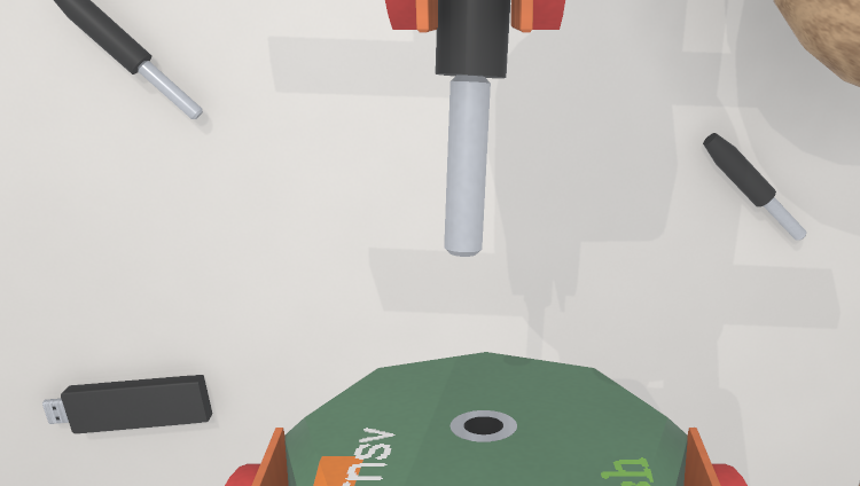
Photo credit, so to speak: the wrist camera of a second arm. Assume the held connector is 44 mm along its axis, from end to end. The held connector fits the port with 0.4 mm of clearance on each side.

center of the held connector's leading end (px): [462, 253]
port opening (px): [483, 425]
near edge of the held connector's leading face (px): [462, 256]
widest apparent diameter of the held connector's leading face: 26 px
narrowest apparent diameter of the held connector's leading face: 6 px
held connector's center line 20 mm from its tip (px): [471, 54]
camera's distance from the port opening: 8.2 cm
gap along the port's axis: 22 mm
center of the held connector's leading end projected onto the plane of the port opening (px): [464, 441]
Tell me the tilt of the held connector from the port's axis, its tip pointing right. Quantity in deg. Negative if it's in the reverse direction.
-3
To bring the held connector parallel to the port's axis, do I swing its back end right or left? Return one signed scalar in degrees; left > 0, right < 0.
3
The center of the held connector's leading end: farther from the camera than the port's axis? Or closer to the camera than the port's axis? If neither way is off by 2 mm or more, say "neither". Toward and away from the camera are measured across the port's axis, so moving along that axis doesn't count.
closer
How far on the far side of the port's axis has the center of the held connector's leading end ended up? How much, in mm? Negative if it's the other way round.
-4
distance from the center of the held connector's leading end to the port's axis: 4 mm
